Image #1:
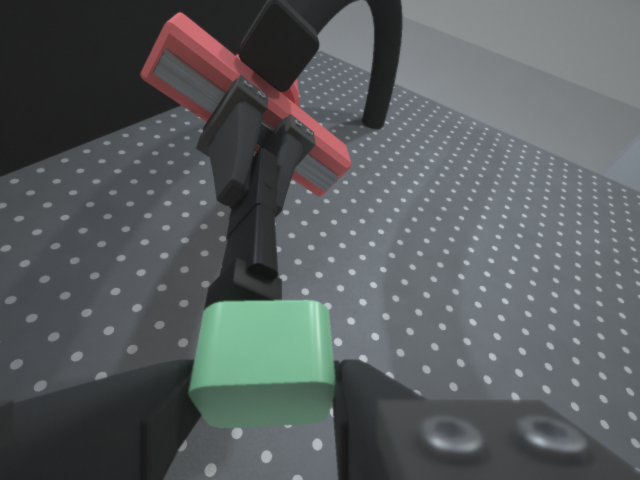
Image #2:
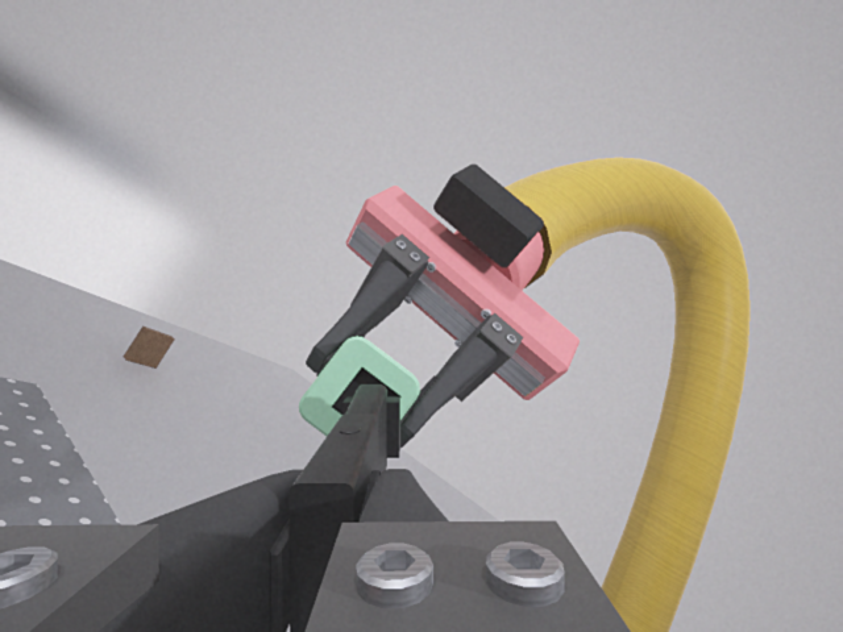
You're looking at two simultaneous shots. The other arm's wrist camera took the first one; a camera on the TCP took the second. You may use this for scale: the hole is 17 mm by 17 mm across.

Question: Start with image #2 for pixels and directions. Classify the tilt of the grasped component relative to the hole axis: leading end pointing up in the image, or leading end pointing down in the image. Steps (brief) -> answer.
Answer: Leading end at (373, 422)
50 mm back along its center line: (351, 483)
If it were straight, that would be at (363, 460)
The difference has a component of 23.4 px down in the image
At about 5.01 px/mm, that's 23.4 / 5.01 = 4.7 mm
Its tail end leans asin(4.7 / 50) = 5° that way, so its leading end points up in the image
Answer: Up
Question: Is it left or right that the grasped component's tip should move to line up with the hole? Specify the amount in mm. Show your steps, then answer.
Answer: Leading end at (373, 422), hole at (366, 401)
Gap along the axis ≈ 9.2 mm
Pushed straight in, it lands at (375, 418)
Its miss has a component of 8.5 px right
Scale that way ≈ 2.98 px/mm
Offset = 8.5 / 2.98 = 2.9 mm
Answer: Left, 2.9 mm
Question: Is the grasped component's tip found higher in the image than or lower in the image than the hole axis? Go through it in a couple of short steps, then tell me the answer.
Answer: Leading end at (373, 422), hole at (366, 401)
Gap along the axis ≈ 9.2 mm
Pushed straight in, it lands at (375, 418)
Its miss has a component of 16.8 px down in the image
Scale that way ≈ 3.0 px/mm
Offset = 16.8 / 3.0 = 5.6 mm
Answer: Lower
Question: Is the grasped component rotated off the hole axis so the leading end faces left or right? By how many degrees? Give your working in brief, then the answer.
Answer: Leading end at (373, 422)
50 mm back along its center line: (351, 483)
If it were straight, that would be at (363, 460)
The difference has a component of 12.2 px left
At about 4.92 px/mm, that's 12.2 / 4.92 = 2.5 mm
Its tail end leans asin(2.5 / 50) = 3° that way, so its leading end points right
Answer: Right, 3°
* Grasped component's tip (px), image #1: (242, 307)
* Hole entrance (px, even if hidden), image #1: (259, 330)
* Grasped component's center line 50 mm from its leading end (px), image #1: (252, 206)
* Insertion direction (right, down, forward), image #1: [0.06, 0.75, -0.66]
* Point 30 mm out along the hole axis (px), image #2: (360, 413)
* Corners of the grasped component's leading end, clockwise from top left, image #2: (348, 397), (398, 397), (399, 447), (348, 447)
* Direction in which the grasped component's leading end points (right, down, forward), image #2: [-0.02, -0.01, 1.00]
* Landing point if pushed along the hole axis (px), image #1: (239, 335)
